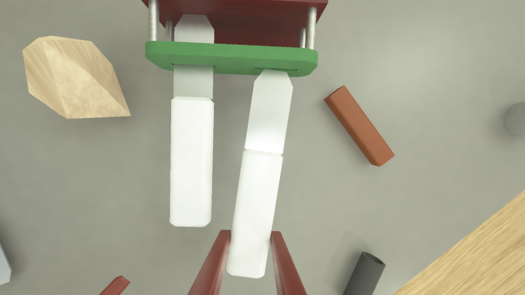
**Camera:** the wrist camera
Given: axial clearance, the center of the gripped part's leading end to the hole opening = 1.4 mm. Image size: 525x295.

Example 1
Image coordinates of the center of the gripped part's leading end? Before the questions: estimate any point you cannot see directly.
[275, 70]
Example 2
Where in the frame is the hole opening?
[275, 69]
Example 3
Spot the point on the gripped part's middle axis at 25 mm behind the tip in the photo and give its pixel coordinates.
[269, 114]
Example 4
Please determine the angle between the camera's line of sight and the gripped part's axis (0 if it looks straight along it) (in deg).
74
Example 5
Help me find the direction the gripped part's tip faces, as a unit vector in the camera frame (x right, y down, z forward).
[0.15, -0.99, -0.07]
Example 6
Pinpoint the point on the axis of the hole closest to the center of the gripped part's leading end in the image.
[275, 71]
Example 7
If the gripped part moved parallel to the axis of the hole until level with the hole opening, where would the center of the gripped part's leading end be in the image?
[275, 67]
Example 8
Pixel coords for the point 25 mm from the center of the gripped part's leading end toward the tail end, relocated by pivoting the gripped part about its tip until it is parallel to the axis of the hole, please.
[273, 114]
